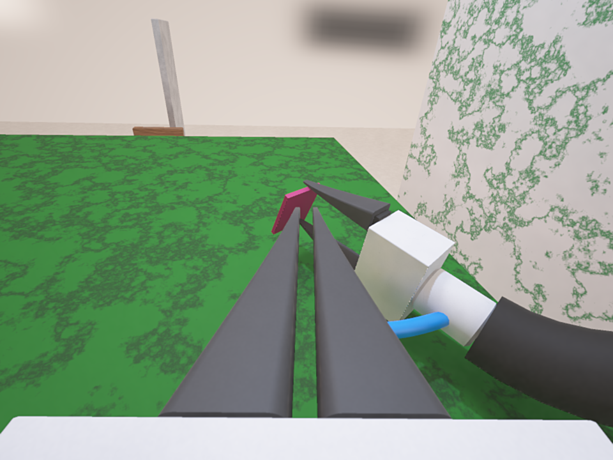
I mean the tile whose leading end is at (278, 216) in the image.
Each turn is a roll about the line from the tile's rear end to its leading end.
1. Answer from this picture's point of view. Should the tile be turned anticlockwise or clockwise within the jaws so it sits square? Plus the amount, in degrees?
Anticlockwise, 16°

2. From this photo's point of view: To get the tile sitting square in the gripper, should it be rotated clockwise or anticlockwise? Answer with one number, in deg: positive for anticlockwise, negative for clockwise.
16

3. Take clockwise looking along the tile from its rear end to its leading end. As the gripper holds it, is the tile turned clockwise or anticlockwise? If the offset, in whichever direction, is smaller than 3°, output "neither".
Anticlockwise
